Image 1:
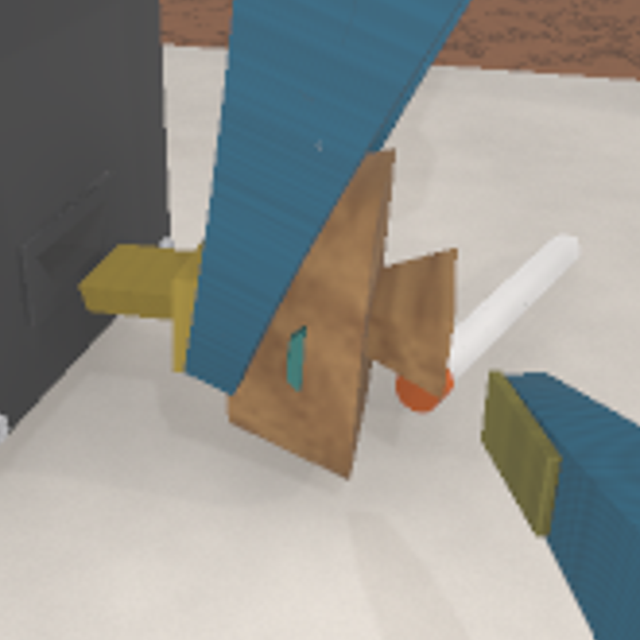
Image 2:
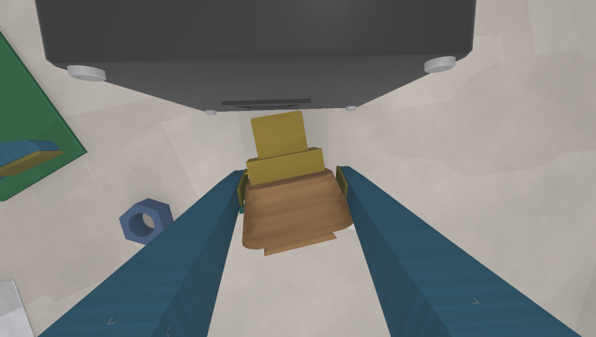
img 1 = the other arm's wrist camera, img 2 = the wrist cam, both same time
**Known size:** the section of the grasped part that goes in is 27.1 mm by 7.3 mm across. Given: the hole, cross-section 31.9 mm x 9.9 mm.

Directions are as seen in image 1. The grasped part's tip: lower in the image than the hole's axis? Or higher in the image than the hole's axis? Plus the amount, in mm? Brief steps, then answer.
Leading end at (99, 279), hole at (77, 246)
Gap along the axis ≈ 3.0 mm
Pushed straight in, it lands at (87, 277)
Its miss has a component of 28.5 px down in the image
Scale that way ≈ 4.75 px/mm
Offset = 28.5 / 4.75 = 6.0 mm
=> 6.0 mm lower

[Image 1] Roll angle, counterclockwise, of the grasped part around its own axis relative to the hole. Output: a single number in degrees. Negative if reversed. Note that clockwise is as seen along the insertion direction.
-7

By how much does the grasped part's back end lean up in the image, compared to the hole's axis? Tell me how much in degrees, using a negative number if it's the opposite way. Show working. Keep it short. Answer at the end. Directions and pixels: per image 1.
Leading end at (99, 279)
50 mm back along its center line: (332, 305)
If it were straight, that would be at (325, 316)
The difference has a component of 12.4 px up in the image
At about 4.98 px/mm, that's 12.4 / 4.98 = 2.5 mm
Its back end leans asin(2.5 / 50) = 3° that way, so its leading end points down in the image
=> 3

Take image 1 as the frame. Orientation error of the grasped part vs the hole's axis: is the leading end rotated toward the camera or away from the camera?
toward

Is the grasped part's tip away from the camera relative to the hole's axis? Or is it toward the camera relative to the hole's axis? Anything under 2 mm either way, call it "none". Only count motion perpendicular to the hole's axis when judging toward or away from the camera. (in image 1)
away

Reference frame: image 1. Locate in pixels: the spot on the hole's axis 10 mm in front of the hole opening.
(120, 253)

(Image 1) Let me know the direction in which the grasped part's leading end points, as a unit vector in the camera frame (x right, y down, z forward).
[-0.97, -0.13, 0.19]

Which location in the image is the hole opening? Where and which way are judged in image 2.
(268, 106)

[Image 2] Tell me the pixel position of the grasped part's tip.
(275, 114)

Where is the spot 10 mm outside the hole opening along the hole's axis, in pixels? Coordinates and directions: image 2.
(269, 127)

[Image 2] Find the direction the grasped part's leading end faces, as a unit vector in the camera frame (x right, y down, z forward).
[-0.17, -0.97, -0.17]

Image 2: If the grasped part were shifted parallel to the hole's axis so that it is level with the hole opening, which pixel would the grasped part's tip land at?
(275, 109)

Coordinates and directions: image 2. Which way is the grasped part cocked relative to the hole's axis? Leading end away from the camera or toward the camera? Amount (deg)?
1 degree toward

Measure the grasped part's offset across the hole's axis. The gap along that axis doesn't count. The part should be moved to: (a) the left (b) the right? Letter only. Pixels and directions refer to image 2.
a

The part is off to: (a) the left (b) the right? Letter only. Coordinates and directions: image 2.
b
